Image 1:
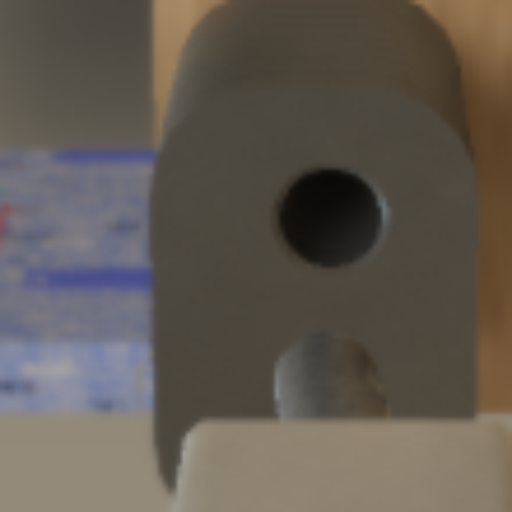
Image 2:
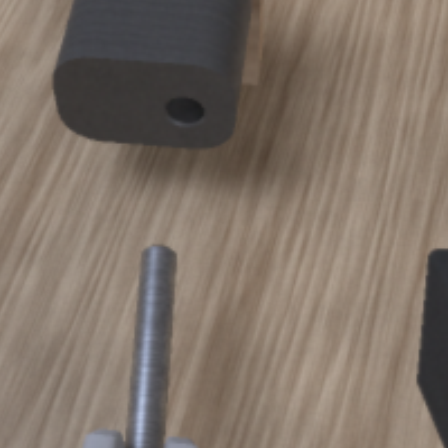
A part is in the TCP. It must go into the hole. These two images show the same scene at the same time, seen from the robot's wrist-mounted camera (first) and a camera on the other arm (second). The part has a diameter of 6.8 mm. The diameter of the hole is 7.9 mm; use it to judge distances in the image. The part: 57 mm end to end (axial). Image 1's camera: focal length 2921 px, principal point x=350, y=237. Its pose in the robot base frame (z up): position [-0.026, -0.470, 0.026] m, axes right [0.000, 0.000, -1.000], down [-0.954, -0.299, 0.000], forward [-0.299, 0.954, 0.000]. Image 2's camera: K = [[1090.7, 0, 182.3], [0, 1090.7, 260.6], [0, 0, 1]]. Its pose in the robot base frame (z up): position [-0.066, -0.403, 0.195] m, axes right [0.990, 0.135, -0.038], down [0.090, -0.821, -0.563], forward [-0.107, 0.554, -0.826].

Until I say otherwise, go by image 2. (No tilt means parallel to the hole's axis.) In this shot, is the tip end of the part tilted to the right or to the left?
It's tilted to the left.
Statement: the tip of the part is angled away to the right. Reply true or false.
false
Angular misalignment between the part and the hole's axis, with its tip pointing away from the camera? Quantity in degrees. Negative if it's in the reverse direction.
-4
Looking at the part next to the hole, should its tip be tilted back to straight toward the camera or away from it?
Its tip should be tilted back away from the camera.
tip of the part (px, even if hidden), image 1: x=324, y=379
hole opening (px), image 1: x=330, y=220
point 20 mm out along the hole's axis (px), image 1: x=328, y=304
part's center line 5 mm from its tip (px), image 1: x=329, y=400
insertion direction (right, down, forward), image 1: [0.00, -0.30, 0.95]
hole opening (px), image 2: x=184, y=112
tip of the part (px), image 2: x=159, y=251
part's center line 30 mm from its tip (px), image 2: x=148, y=400
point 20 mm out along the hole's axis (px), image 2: x=171, y=188
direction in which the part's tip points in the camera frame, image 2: [0.06, -0.87, 0.50]
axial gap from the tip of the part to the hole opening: 35 mm
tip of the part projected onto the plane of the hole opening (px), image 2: x=184, y=111
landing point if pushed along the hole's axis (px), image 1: x=328, y=220
